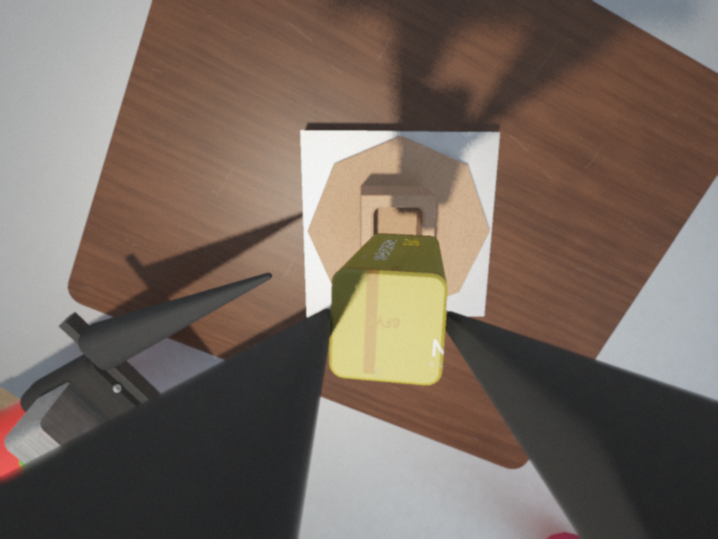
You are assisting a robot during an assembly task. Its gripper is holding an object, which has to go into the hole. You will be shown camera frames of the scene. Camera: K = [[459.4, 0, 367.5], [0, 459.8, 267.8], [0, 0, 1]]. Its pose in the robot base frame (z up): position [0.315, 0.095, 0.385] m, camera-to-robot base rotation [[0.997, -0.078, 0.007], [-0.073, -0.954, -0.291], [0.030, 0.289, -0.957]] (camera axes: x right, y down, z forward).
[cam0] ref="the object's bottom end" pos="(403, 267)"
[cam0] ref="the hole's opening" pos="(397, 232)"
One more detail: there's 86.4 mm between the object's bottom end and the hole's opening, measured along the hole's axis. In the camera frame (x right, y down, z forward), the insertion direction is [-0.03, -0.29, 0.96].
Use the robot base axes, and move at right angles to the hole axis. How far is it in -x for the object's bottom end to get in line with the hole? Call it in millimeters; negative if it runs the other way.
-5.4
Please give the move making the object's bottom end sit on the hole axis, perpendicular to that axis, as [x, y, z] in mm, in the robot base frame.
[5.4, -3.3, 0.0]
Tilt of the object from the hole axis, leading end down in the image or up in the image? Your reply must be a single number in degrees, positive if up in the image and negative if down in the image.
-6
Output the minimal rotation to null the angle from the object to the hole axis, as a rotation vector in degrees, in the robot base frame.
[7, 8, 0]
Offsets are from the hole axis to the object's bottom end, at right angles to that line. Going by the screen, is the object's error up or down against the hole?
The error is up on the screen.
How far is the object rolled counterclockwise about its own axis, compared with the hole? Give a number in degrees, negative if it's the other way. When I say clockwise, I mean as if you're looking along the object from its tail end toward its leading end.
-1
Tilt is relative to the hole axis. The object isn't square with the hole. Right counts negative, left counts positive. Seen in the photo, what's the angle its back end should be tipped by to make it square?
-9°
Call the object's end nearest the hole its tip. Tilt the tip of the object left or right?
Left
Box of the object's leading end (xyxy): [370, 234, 437, 301]
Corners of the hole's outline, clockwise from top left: (373, 207), (423, 207), (421, 256), (373, 256)
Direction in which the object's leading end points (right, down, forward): [0.13, -0.18, 0.97]
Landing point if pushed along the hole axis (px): (389, 227)
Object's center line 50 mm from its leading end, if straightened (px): (418, 310)
